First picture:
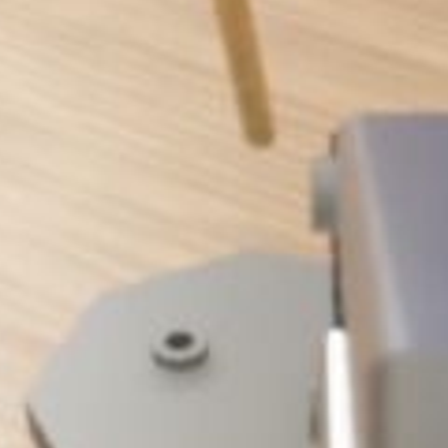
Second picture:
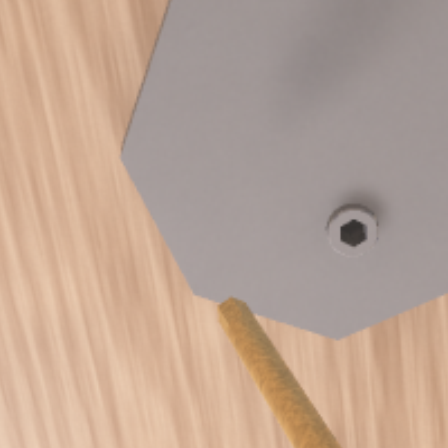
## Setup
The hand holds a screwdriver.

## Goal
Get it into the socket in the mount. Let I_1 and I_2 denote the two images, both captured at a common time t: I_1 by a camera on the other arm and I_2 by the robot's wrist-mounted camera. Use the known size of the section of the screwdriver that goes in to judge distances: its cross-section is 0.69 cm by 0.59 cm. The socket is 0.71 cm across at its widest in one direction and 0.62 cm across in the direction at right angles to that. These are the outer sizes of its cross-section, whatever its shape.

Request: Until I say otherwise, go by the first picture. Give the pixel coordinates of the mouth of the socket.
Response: [179, 341]
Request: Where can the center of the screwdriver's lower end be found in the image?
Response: [261, 140]
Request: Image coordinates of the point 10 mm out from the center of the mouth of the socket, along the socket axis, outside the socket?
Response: [176, 302]
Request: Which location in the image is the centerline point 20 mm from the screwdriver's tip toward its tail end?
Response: [244, 64]
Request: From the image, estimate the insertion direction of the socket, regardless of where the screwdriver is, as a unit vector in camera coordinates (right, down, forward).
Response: [0.02, 0.78, 0.63]
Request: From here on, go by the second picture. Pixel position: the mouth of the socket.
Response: [353, 233]
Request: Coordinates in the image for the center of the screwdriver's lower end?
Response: [231, 311]
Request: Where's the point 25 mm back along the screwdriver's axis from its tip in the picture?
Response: [263, 362]
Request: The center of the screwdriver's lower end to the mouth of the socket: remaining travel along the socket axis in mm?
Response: 34 mm
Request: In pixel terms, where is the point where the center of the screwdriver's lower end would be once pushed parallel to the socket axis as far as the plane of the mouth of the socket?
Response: [226, 247]
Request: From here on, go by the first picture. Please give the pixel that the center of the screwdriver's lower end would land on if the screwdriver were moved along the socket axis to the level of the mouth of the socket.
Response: [267, 274]
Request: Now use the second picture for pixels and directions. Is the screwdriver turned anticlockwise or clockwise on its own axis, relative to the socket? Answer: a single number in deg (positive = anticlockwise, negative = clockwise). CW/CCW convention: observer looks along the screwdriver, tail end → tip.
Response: -1
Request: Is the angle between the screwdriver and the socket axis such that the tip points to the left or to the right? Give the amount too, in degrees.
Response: Left, 12 deg
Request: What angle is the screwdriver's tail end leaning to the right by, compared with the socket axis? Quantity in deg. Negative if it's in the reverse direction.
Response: 12
